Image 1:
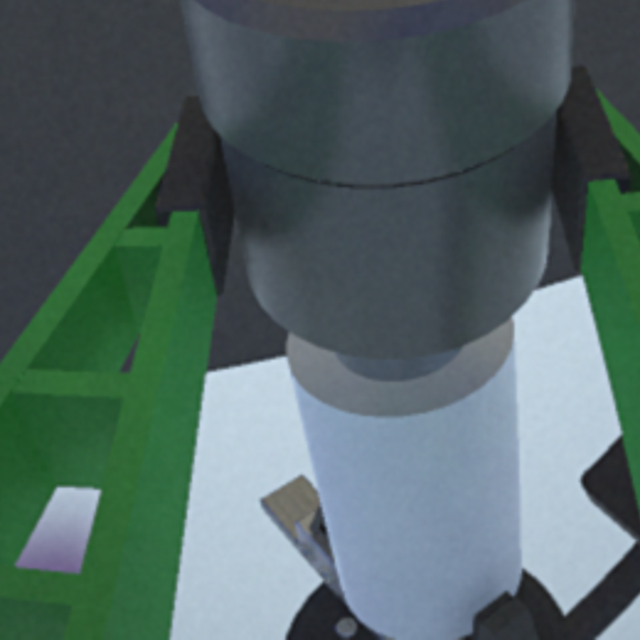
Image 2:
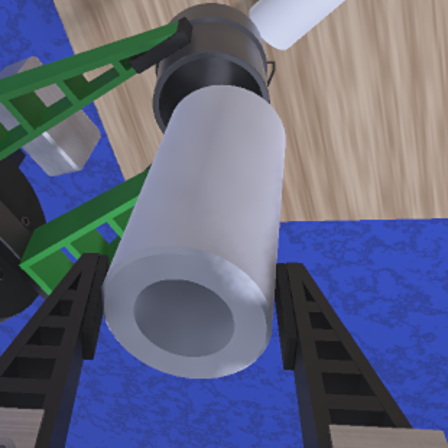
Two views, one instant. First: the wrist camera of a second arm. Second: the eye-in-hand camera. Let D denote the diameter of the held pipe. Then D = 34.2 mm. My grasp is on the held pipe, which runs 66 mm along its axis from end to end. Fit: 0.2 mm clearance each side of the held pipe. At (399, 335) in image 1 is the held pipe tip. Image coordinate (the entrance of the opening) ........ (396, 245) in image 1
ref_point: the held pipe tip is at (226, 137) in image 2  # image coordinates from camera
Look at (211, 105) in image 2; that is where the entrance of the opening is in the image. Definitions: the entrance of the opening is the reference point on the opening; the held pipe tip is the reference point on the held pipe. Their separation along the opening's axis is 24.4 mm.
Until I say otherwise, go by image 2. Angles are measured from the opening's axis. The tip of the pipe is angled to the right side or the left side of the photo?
It is angled to the right side.
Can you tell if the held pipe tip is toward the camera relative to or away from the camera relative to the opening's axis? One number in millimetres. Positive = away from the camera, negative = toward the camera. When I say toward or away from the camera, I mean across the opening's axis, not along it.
-2.5
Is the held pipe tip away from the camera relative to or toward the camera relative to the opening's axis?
toward
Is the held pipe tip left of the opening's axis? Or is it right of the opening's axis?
right
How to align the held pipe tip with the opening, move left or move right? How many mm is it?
left, 4.5 mm
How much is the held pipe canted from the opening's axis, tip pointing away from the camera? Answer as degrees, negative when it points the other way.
-2
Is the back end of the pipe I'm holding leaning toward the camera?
No.
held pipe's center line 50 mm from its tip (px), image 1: (425, 528)
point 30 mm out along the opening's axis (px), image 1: (404, 383)
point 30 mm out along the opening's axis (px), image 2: (211, 155)
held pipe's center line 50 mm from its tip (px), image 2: (197, 261)
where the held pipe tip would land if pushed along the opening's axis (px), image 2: (224, 98)
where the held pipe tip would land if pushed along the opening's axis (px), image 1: (392, 219)
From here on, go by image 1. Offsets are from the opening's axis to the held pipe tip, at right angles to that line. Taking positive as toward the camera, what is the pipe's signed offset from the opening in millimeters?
-5.1 mm
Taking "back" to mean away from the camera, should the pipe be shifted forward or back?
forward
